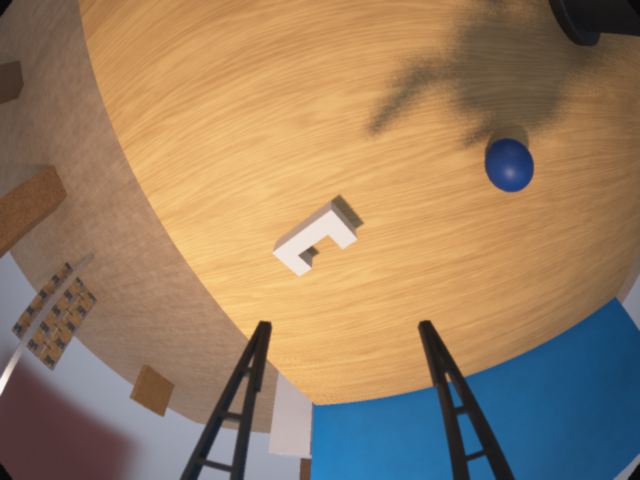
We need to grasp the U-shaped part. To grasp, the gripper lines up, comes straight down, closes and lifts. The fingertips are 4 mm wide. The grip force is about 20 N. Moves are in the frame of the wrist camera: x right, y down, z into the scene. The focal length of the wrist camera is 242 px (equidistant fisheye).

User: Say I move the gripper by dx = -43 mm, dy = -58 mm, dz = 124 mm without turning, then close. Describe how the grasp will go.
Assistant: A finger hits the U-shaped part on the way in.

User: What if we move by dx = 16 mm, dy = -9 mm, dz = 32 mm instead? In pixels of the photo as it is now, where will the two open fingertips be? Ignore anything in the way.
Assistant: (310, 290) and (422, 289)

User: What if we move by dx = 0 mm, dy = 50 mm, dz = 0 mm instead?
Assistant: (278, 411) and (405, 409)
